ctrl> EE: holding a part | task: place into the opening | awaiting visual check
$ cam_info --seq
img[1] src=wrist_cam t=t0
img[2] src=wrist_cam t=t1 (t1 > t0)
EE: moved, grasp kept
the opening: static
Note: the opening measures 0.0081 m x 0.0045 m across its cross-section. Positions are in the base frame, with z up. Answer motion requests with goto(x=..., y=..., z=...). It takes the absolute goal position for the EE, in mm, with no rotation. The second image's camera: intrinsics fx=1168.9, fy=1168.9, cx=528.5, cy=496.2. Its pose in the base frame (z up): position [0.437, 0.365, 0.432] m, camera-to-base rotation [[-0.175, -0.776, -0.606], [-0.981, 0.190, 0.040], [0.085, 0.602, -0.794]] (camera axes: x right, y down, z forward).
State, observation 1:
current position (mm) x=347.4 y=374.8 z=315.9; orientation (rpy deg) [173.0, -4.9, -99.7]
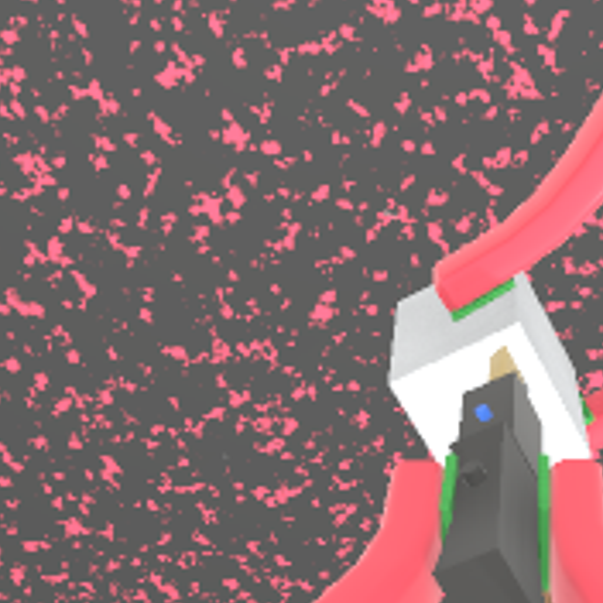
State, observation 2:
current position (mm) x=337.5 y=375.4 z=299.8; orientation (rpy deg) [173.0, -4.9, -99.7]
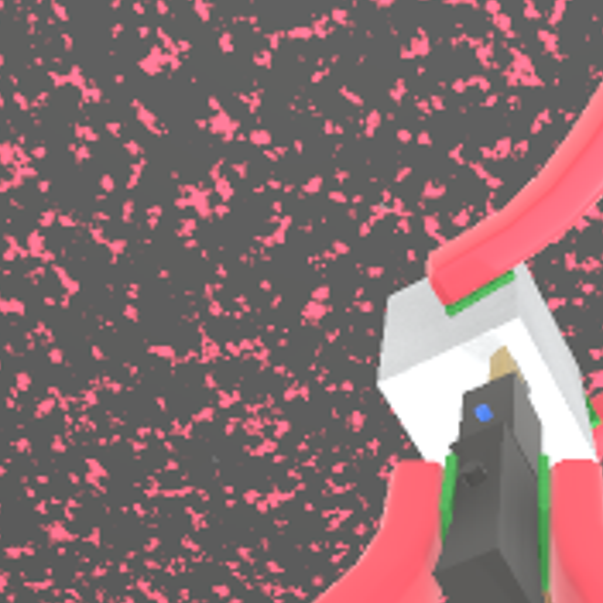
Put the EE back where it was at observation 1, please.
goto(x=347.4, y=374.8, z=315.9)
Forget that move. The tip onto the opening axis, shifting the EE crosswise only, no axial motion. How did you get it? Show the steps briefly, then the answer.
Now at x=337.5 y=375.4 z=299.8
Move by x=-4.0 y=-0.5 z=0.4
x: 337.5 - 4.0 = 333.5
y: 375.4 - 0.5 = 374.9
z: 299.8 + 0.4 = 300.2
Answer: goto(x=333.5, y=374.9, z=300.2)
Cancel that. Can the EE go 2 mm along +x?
goto(x=339.5, y=375.4, z=299.8)
